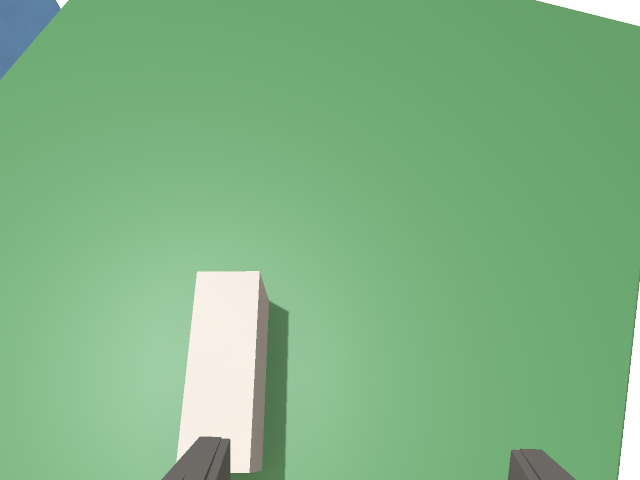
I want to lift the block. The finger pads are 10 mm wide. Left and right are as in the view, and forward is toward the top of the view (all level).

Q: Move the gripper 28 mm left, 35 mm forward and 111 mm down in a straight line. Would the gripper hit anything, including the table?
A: No
